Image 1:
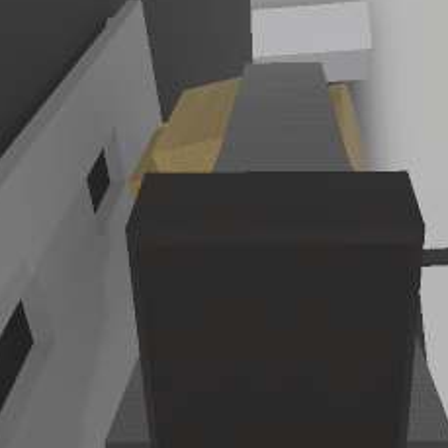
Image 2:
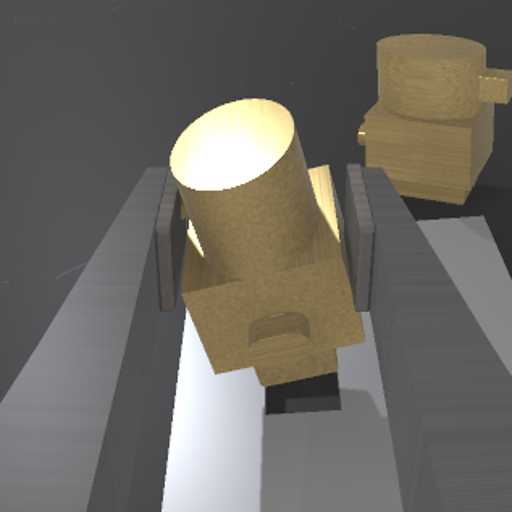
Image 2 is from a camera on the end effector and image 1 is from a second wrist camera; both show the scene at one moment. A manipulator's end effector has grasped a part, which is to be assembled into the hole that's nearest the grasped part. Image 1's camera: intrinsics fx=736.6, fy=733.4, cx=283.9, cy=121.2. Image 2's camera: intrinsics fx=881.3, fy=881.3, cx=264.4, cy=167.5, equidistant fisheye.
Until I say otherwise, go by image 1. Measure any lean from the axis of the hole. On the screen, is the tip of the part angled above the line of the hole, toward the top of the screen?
No
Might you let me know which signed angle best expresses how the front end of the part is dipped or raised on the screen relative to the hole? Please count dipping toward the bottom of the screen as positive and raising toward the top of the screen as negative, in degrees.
+8°
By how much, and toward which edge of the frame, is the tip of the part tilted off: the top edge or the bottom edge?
8° toward the bottom edge
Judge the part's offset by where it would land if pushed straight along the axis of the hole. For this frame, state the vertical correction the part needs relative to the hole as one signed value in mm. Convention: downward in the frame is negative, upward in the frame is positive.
+1.2 mm
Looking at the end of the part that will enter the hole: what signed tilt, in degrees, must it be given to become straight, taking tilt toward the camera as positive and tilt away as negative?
8°
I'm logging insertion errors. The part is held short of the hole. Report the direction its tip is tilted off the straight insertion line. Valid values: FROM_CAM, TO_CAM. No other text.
FROM_CAM
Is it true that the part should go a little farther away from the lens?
Yes
